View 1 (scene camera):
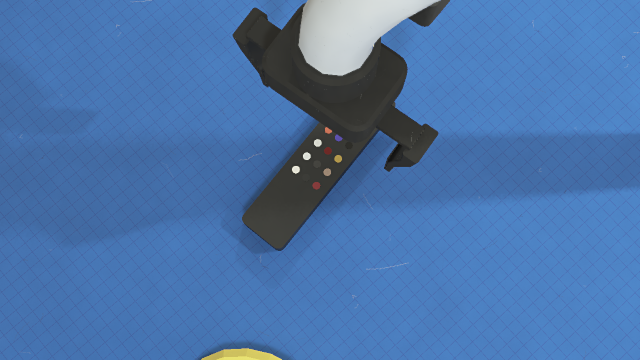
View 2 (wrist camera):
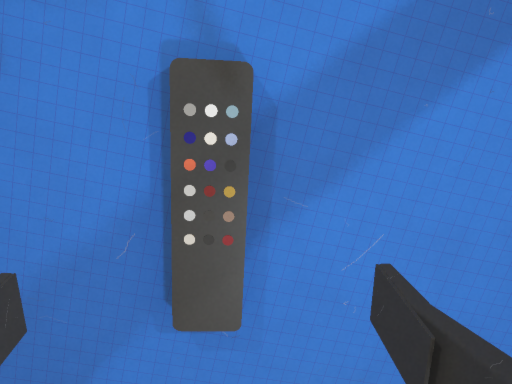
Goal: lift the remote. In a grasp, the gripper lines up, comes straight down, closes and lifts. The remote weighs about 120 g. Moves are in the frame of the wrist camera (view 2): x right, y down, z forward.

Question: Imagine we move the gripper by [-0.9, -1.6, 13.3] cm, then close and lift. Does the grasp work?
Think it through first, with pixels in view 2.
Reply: Open fingertips: [130, 219] and [299, 216]
Their height above the table: 0.6 cm
Way in: clear.
The fingers overlap it by 1.3 cm from their tips.
Width at the pads: 4.6 cm
Once gripped, the pads press on it head-on.
Weight: about 120 g
Center of mass: [210, 204], 1.0 cm horizontally from the middle of where it's gripped
The pads can hold that.
Answer: Yes.

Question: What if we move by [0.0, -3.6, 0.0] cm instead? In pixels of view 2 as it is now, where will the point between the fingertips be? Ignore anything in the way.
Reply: [201, 185]

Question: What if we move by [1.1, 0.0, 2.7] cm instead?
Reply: [239, 278]

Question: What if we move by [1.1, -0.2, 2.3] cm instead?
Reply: [240, 275]

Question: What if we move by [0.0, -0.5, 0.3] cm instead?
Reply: [203, 278]

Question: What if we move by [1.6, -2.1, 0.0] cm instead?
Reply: [253, 231]

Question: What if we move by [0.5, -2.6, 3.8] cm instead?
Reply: [225, 209]

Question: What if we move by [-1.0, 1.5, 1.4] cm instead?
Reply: [177, 330]

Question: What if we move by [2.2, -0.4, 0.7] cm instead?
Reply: [270, 279]
